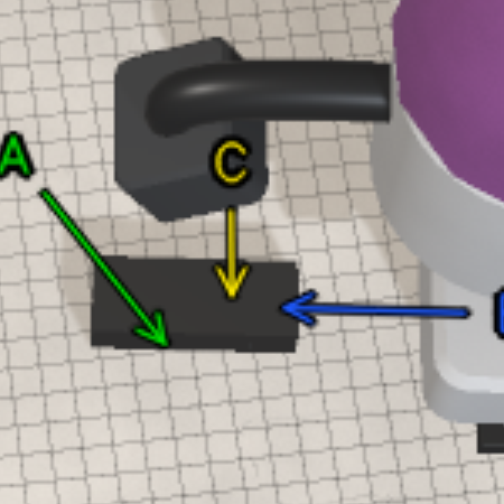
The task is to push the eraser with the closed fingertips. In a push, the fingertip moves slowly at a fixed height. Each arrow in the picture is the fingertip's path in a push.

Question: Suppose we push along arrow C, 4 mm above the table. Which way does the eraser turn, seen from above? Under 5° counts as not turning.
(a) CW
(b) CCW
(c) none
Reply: a

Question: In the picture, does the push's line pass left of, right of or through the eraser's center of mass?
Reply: Right of it

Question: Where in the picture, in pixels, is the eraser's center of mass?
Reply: (194, 304)

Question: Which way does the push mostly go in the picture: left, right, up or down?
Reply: down
